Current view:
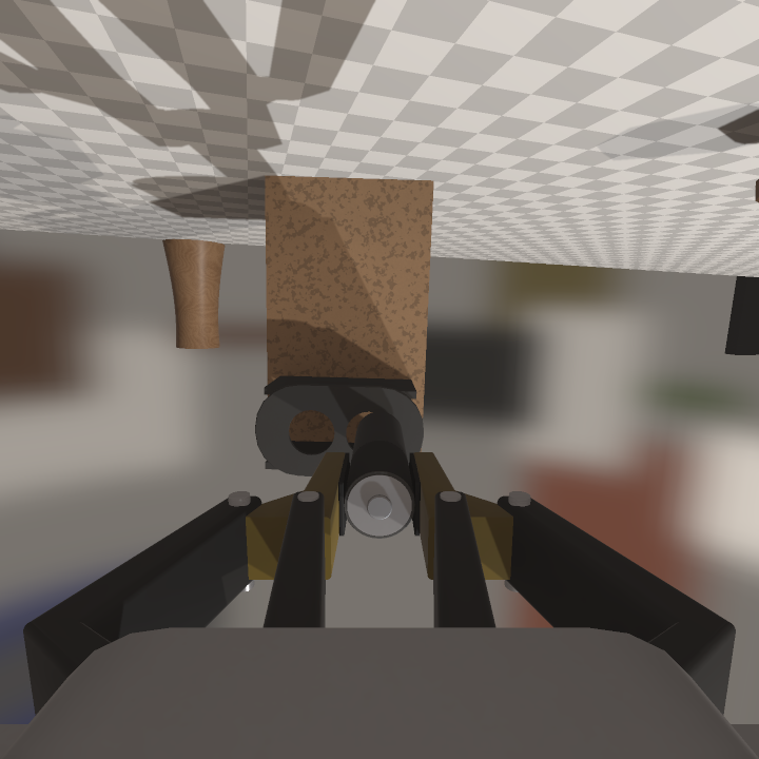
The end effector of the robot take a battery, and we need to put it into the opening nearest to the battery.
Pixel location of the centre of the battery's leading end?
(379, 433)
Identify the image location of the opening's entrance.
(368, 434)
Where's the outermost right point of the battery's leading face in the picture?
(402, 434)
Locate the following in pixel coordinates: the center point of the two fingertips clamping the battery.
(379, 475)
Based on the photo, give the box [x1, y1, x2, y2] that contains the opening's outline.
[345, 412, 391, 456]
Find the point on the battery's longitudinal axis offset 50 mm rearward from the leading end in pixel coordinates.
(379, 482)
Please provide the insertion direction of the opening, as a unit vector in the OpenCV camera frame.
[0.00, -0.16, 0.99]
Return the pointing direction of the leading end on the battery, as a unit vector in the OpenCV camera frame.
[0.00, -0.16, 0.99]
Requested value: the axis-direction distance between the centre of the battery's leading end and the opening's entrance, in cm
0.3 cm
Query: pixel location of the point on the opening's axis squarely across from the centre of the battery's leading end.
(368, 436)
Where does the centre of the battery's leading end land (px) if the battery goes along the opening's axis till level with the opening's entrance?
(379, 431)
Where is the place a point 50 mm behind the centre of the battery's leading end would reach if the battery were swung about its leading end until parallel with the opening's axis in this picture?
(379, 482)
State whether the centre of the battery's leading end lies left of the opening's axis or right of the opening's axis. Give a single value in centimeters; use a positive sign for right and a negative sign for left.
0.4
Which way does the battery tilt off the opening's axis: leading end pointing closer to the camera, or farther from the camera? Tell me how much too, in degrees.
0°
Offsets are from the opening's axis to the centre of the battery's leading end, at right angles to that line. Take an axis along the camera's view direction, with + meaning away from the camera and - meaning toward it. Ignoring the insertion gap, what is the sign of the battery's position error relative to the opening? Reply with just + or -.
-
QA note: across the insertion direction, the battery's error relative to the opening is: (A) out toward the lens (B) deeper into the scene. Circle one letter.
A
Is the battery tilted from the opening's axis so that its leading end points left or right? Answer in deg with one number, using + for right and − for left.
0
